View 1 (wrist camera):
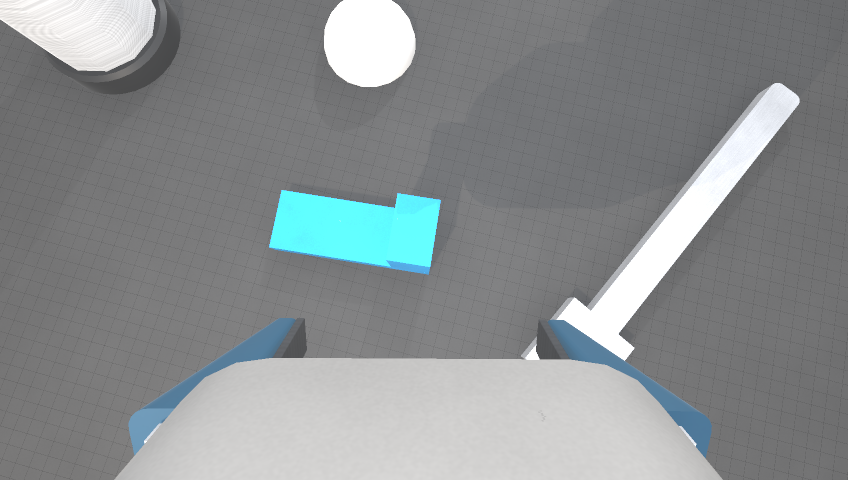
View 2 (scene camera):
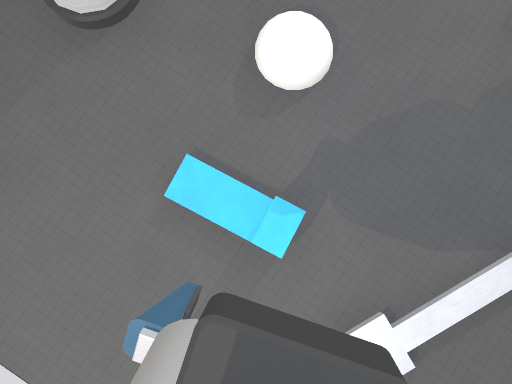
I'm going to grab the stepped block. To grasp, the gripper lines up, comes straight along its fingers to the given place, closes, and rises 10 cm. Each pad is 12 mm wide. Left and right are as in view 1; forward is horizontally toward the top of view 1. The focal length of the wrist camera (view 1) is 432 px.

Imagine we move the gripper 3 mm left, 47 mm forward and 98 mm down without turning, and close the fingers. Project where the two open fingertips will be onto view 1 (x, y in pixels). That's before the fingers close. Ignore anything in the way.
[350, 239] and [482, 240]

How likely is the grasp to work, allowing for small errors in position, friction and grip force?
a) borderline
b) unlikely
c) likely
a
